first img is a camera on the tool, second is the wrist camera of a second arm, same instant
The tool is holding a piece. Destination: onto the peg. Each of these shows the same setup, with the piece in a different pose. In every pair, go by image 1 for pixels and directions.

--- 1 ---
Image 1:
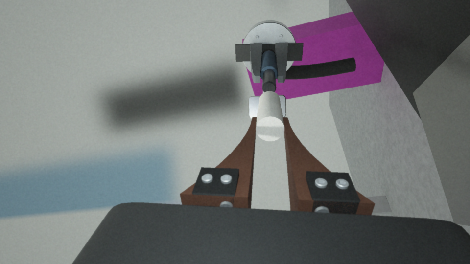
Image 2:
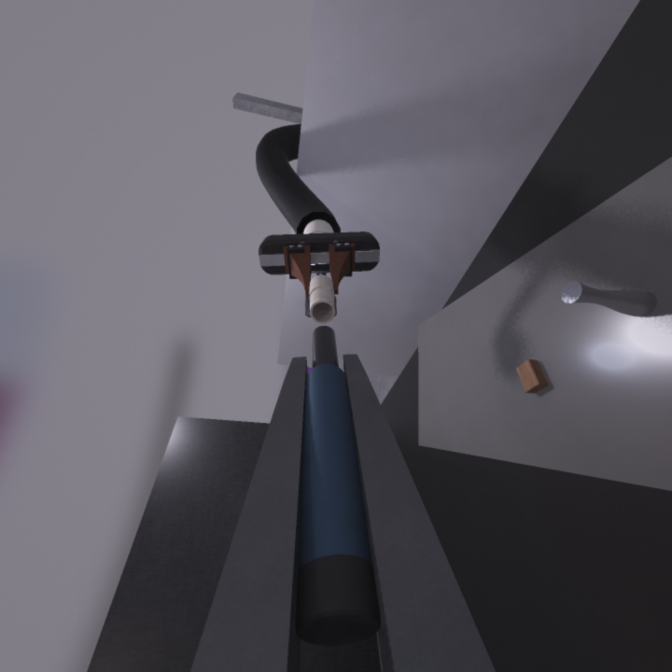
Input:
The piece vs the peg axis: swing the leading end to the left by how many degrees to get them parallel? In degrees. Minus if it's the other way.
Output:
0.0
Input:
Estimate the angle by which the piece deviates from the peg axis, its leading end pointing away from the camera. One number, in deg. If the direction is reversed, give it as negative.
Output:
0.0
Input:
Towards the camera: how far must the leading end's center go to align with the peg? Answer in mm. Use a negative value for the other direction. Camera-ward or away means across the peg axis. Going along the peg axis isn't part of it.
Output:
0.0
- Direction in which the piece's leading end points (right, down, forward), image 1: [0.11, -0.50, 0.86]

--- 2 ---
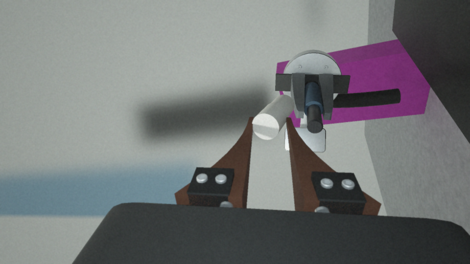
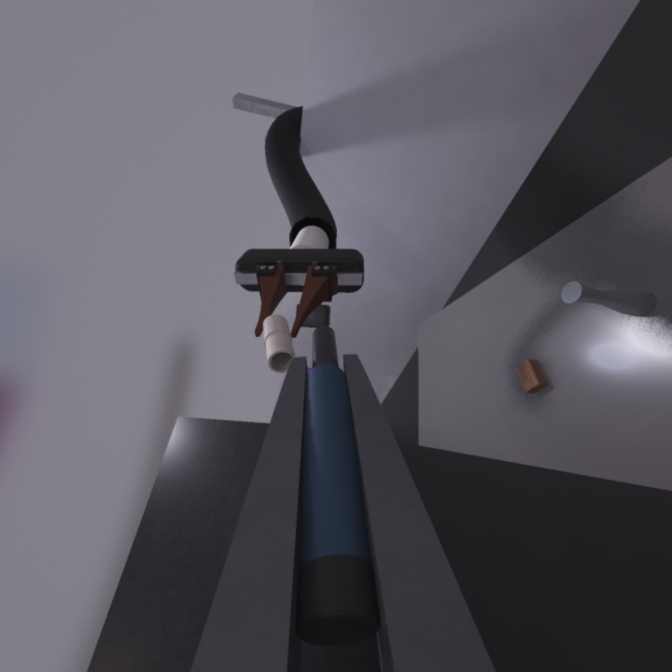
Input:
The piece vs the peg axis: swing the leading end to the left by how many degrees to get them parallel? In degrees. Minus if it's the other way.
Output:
11.0
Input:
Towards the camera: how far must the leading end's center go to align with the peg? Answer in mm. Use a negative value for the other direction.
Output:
-20.1
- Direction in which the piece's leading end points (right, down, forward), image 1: [0.42, -0.40, 0.81]
